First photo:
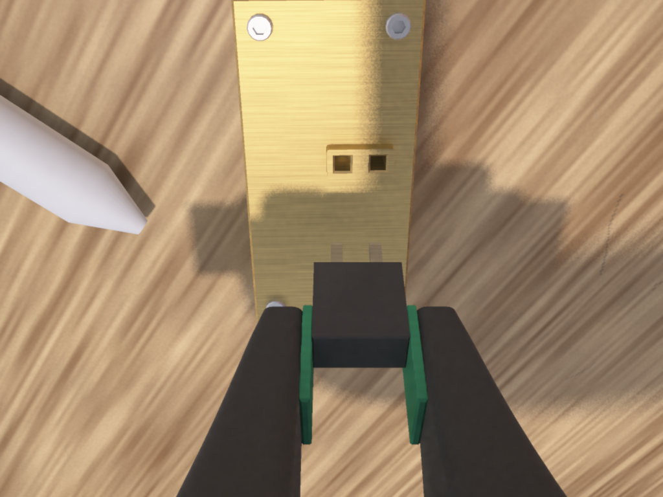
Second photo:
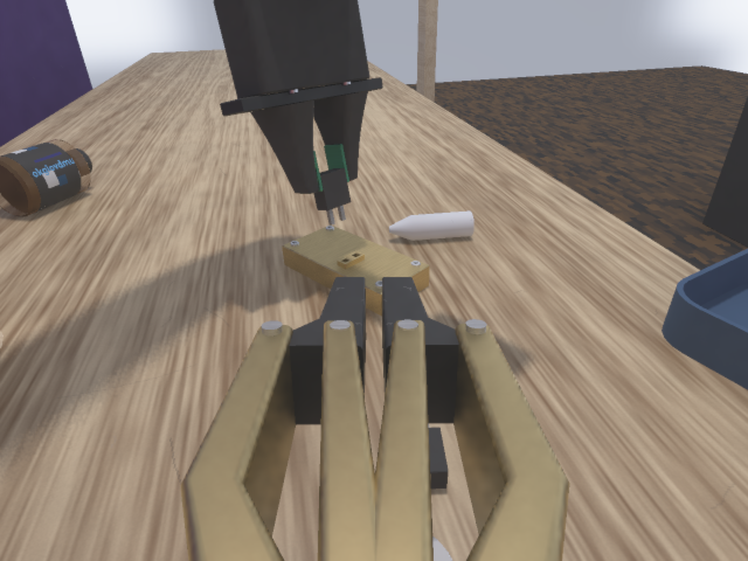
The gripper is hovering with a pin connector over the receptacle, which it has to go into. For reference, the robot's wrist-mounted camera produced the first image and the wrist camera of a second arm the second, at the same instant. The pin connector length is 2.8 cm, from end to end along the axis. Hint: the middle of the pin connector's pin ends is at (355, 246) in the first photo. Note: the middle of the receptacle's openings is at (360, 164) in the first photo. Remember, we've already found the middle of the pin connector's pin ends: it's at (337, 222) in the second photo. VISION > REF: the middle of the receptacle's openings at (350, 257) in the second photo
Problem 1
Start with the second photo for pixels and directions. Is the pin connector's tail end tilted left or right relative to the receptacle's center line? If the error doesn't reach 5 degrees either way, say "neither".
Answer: Left
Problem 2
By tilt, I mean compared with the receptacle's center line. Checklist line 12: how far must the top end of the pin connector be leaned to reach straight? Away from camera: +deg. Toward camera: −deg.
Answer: -11°
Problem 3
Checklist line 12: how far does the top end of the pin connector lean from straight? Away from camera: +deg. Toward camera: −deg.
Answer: 11°
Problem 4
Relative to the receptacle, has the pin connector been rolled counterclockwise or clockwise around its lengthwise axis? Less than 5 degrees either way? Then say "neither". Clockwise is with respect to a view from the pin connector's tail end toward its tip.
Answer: neither
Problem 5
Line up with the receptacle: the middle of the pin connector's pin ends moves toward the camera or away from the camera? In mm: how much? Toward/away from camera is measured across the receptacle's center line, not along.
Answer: Toward, 9.7 mm
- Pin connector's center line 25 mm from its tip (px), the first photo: (359, 341)
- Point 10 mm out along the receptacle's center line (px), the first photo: (363, 182)
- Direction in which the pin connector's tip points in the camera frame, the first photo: [0.00, -0.69, 0.73]
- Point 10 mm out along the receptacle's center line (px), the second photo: (349, 241)
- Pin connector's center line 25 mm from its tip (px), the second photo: (328, 176)
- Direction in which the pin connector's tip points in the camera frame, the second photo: [0.17, 0.92, 0.35]
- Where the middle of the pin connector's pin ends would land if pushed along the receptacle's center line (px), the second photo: (339, 249)
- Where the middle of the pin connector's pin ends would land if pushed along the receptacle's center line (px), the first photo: (351, 209)
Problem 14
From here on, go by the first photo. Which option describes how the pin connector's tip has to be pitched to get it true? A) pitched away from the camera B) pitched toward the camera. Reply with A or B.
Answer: A
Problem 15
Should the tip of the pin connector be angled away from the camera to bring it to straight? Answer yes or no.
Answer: yes
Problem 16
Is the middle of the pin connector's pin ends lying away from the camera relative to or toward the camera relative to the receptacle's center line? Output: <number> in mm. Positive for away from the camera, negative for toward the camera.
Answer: +10.8
